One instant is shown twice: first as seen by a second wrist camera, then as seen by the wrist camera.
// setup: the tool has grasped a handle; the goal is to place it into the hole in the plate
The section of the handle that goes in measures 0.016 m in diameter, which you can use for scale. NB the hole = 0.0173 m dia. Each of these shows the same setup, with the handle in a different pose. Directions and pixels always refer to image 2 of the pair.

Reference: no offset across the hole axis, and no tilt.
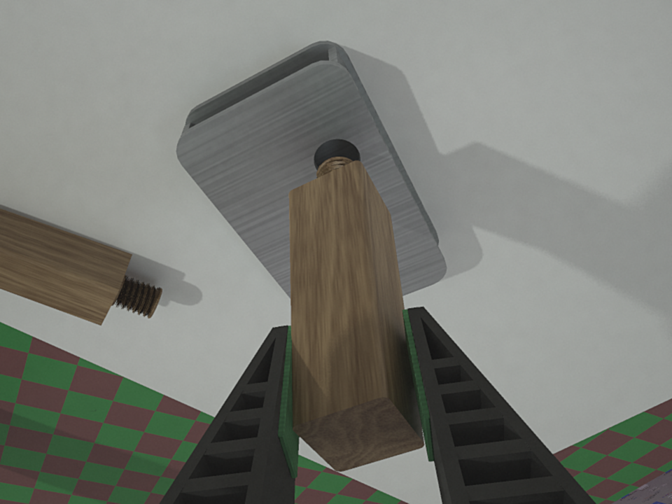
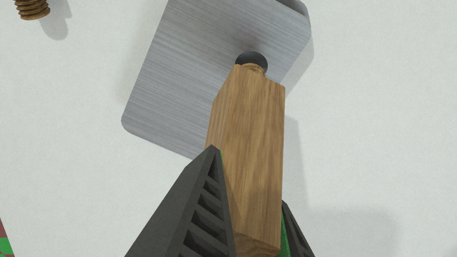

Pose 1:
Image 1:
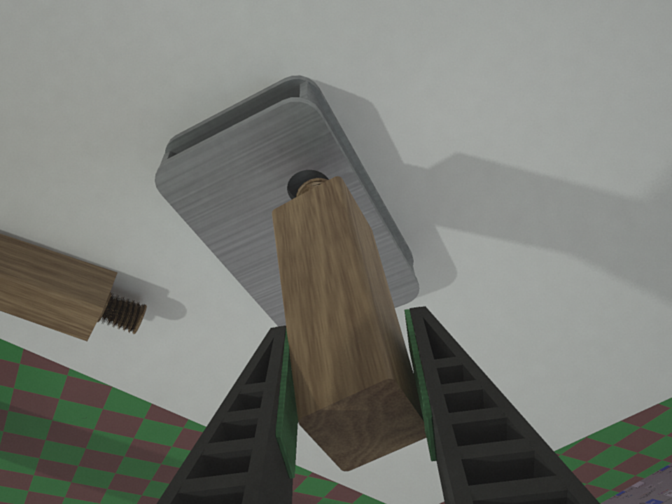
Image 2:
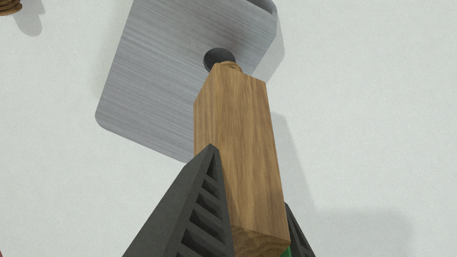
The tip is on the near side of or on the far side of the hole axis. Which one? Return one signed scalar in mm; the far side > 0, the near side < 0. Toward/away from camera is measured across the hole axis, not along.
-1

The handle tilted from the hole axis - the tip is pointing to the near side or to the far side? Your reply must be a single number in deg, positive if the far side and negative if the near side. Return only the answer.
2

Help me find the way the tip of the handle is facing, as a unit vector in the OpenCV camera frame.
[-0.04, -0.61, 0.79]

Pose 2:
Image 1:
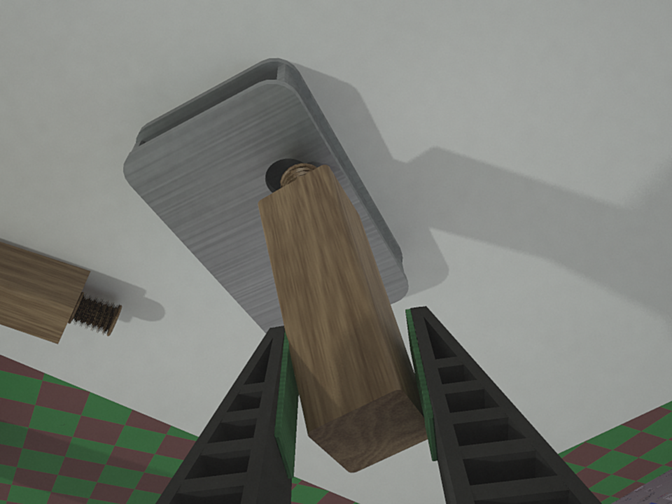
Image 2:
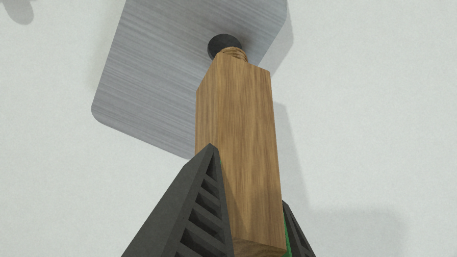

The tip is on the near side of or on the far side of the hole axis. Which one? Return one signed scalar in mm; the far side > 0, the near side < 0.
2

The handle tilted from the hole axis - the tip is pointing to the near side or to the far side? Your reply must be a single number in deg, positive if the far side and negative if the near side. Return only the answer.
-5

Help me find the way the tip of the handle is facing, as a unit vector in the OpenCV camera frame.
[-0.01, -0.69, 0.72]

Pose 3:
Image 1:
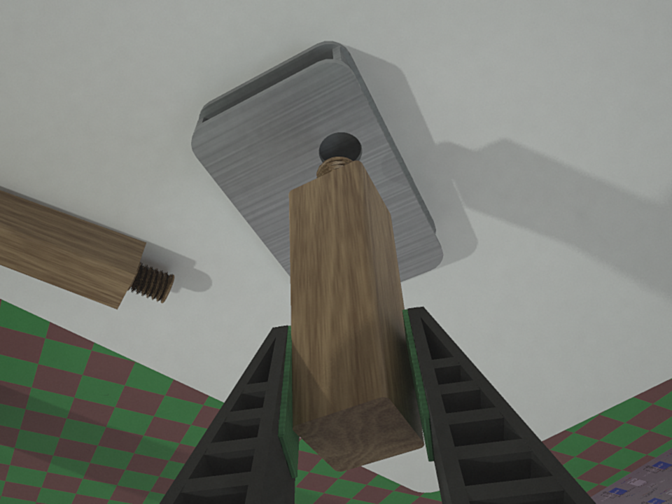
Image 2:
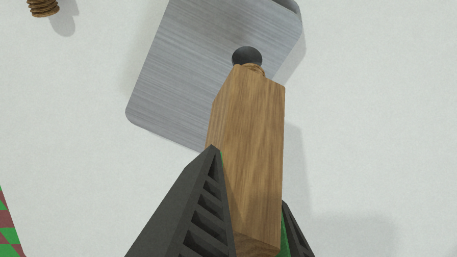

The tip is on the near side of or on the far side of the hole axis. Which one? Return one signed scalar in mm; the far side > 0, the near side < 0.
-5

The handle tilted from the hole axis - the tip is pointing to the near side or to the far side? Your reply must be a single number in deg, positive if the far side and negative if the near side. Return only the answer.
0

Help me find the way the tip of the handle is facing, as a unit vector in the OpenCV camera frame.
[0.10, -0.61, 0.79]

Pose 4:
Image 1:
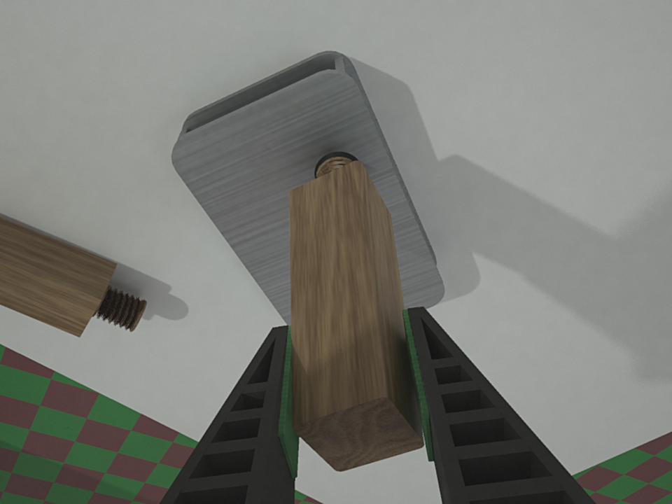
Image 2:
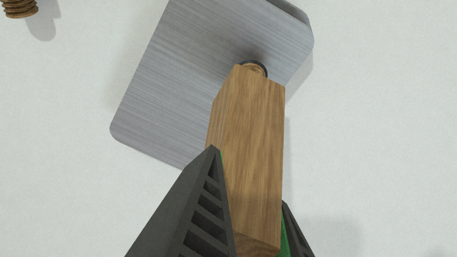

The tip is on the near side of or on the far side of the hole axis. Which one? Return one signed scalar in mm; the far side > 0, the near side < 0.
0

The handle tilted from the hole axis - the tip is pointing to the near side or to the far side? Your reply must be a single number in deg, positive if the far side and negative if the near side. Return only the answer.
-2

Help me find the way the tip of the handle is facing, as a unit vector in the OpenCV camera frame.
[0.10, -0.61, 0.79]
